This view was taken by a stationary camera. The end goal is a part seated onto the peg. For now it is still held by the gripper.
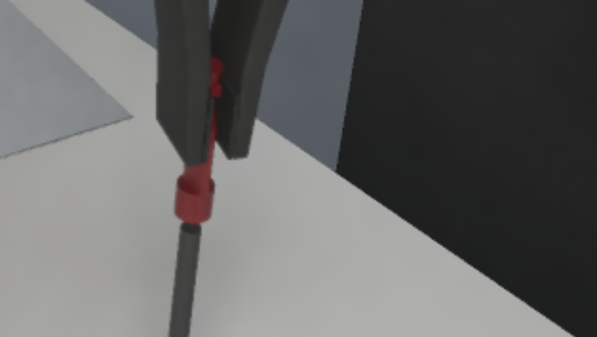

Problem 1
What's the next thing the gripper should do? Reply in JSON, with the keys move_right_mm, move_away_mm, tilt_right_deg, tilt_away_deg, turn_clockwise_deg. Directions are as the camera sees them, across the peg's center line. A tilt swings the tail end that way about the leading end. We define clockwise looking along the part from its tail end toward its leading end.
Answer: {"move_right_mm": 0.0, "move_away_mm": 0.0, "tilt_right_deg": 0, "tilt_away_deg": 0, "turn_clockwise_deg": 0}
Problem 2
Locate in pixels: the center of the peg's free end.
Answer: [191, 227]
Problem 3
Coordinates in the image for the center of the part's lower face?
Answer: [192, 212]
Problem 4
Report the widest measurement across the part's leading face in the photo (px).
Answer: 39 px
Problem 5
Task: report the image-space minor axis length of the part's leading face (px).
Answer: 23 px
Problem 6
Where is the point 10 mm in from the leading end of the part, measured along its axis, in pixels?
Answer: [195, 183]
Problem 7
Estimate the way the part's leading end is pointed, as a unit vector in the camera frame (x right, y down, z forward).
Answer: [-0.03, 0.85, 0.53]
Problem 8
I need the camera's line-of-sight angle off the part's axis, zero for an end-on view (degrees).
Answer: 53°
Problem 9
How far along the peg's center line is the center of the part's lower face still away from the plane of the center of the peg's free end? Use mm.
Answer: 5.0 mm
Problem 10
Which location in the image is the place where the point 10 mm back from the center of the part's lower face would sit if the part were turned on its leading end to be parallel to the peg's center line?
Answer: [195, 183]
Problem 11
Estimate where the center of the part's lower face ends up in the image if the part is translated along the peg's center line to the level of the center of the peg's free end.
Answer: [191, 227]
